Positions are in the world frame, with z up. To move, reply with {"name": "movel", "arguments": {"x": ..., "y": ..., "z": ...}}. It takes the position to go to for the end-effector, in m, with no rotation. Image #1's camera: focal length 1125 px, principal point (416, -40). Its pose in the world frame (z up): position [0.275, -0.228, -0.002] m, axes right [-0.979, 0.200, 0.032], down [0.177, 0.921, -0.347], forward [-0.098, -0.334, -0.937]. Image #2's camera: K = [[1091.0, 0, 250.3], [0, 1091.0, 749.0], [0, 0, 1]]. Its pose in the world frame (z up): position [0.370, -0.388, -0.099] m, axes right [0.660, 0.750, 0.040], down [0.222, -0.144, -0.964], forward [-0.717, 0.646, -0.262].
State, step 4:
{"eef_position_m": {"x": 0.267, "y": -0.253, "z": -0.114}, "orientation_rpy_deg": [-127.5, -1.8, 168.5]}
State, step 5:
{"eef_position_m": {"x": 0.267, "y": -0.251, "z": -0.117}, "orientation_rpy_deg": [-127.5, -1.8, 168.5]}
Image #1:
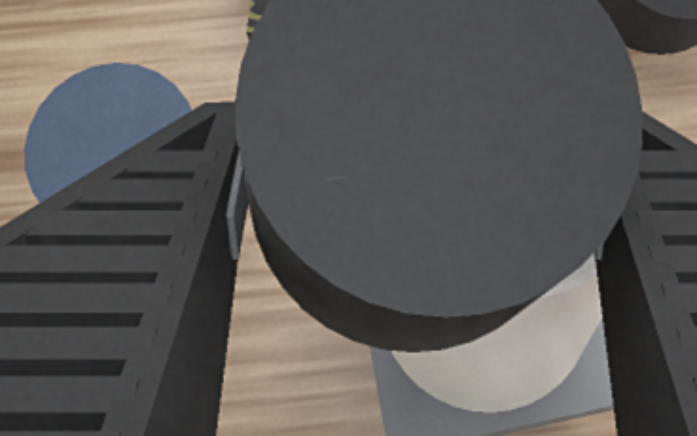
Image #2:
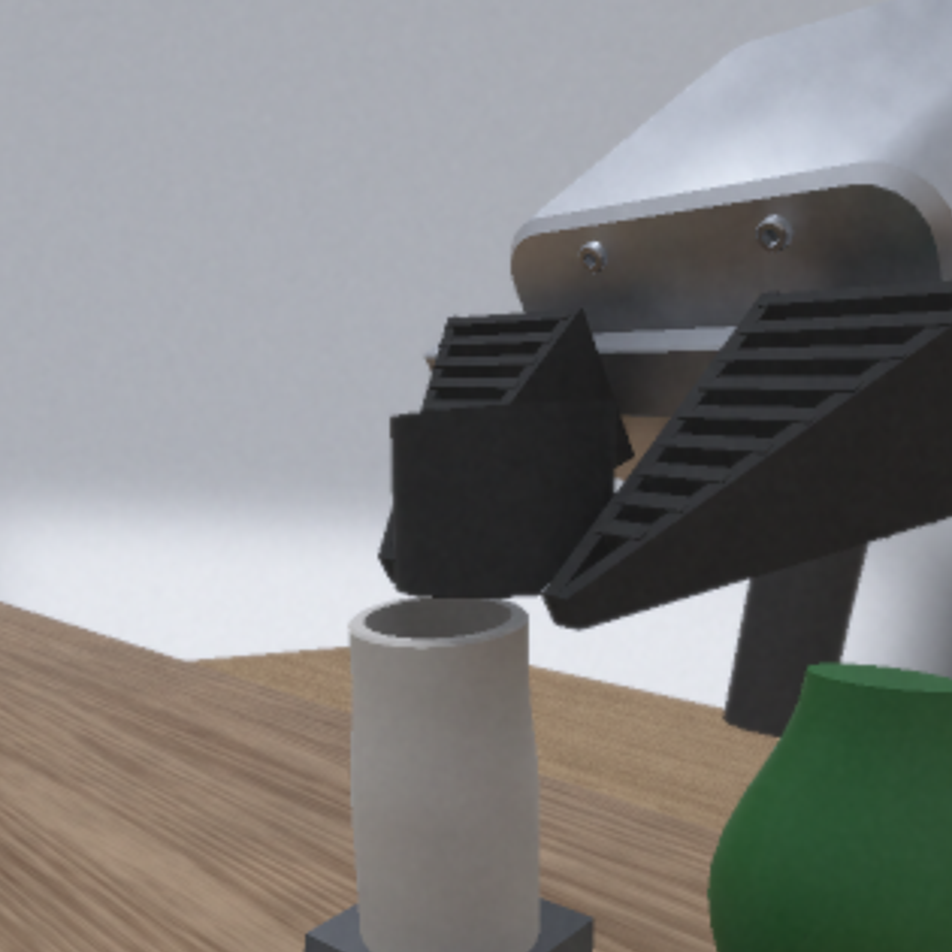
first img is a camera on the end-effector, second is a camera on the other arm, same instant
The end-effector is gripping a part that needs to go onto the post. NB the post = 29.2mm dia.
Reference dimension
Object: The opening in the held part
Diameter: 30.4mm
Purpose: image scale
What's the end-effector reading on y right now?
-0.251
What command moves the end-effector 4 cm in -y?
{"name": "movel", "arguments": {"x": 0.267, "y": -0.291, "z": -0.117}}
